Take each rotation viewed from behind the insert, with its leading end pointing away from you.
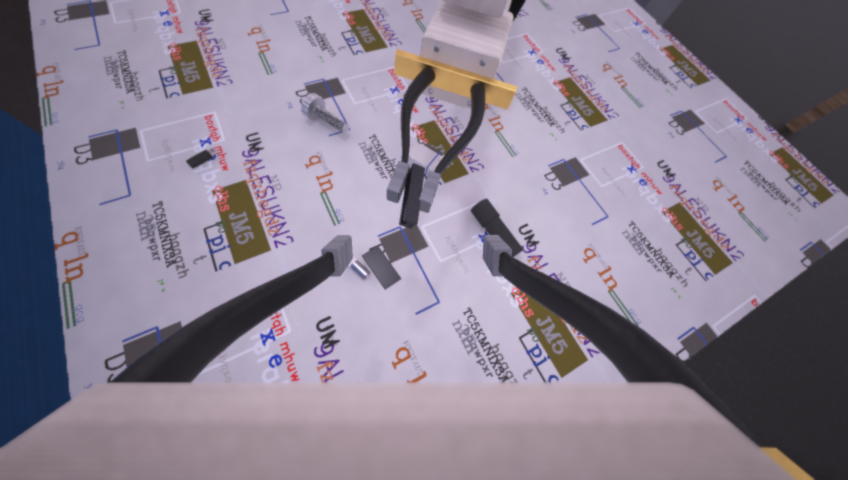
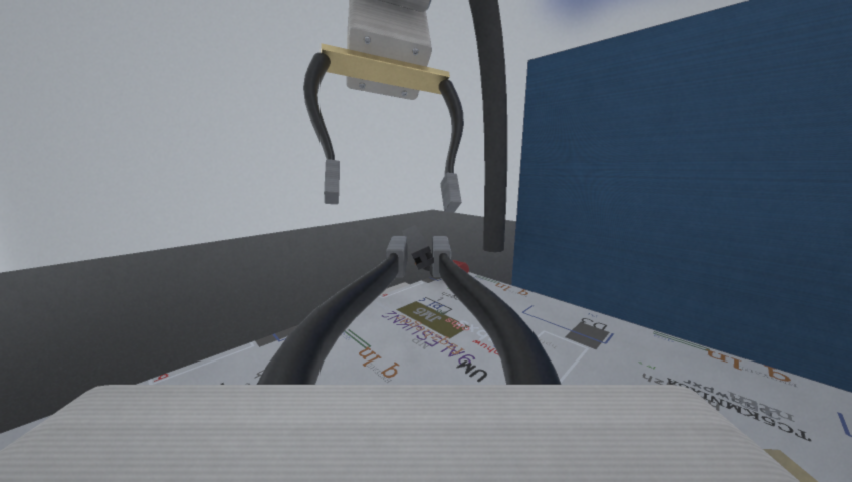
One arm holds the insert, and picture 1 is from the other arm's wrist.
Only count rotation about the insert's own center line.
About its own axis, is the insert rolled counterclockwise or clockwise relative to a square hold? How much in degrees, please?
Counterclockwise, 22.4 degrees
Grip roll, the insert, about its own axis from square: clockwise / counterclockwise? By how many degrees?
Counterclockwise, 22.4 degrees
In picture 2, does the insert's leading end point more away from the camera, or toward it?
Away
